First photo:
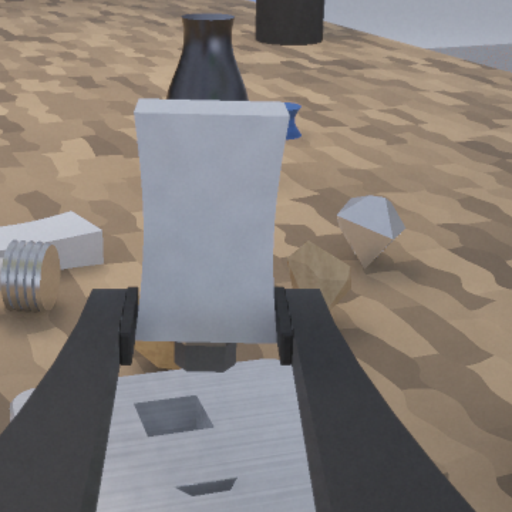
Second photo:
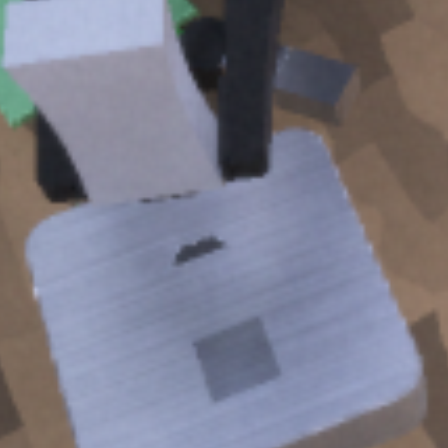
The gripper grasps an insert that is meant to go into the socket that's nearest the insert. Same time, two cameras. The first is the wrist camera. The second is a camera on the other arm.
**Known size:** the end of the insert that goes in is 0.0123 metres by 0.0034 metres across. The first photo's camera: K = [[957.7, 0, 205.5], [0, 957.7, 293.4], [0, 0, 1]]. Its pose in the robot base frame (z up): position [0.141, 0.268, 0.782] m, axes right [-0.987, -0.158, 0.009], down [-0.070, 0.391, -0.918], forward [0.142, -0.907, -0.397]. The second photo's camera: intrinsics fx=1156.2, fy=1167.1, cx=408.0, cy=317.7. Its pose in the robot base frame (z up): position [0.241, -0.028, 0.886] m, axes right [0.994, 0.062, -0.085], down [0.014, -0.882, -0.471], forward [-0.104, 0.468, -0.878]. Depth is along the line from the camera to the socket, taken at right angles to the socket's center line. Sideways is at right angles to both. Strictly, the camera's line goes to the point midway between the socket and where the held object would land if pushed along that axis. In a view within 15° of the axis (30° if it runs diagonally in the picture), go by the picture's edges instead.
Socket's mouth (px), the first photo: (208, 487)
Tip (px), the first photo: (204, 368)
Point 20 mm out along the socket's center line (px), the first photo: (209, 402)
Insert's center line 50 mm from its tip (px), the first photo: (211, 116)
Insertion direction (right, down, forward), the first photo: [-0.01, 0.92, 0.40]
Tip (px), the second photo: (170, 192)
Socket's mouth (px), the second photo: (197, 248)
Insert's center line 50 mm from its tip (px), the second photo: (87, 29)
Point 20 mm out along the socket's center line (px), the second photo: (174, 198)
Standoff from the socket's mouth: 26.2 mm
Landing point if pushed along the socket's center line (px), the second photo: (201, 258)
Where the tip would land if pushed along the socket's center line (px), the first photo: (203, 479)
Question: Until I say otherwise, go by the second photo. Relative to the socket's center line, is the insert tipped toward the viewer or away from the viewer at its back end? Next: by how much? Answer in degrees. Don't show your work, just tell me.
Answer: Toward, 1 degree
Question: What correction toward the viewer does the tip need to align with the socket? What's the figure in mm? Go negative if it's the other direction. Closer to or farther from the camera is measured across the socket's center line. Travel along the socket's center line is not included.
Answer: -2.9
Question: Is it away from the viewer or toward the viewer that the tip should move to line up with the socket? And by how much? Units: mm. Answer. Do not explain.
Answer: Away, 2.9 mm
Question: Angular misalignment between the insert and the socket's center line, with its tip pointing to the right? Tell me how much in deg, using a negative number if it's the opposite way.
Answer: +1
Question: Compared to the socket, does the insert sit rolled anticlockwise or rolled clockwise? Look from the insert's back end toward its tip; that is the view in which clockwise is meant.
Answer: Clockwise
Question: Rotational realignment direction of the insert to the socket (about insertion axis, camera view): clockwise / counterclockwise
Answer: counterclockwise
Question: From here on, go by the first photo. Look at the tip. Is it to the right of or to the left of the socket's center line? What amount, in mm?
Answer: Left, 1.0 mm
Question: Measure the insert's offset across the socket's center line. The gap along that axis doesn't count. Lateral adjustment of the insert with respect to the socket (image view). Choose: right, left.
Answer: Right
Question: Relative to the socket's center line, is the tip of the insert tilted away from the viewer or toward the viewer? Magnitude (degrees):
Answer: Toward, 2 degrees
